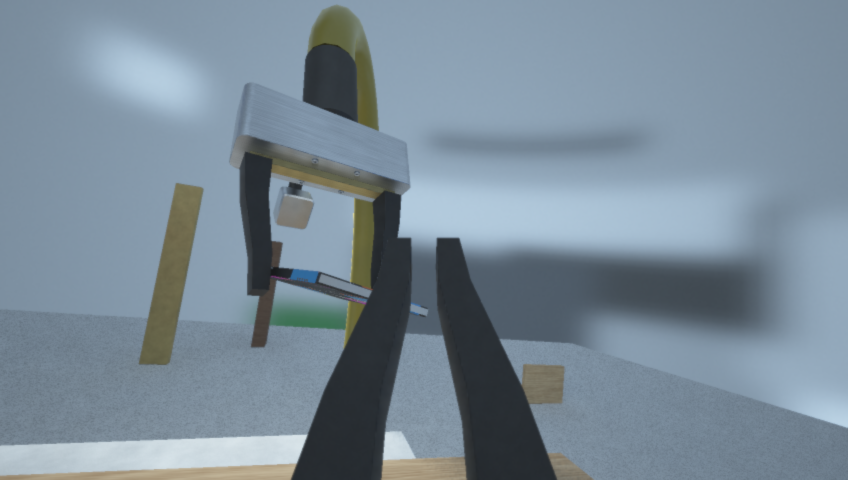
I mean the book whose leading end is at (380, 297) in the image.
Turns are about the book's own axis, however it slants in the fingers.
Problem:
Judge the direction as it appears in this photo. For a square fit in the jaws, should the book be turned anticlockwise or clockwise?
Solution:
Anticlockwise

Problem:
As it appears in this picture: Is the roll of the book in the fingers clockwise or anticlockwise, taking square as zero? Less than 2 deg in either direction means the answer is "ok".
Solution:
Clockwise

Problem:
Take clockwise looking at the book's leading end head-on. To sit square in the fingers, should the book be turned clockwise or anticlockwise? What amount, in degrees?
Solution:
Anticlockwise, 12 deg

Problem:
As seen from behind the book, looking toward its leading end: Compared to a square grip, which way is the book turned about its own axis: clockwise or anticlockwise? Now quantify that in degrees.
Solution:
Anticlockwise, 12 deg
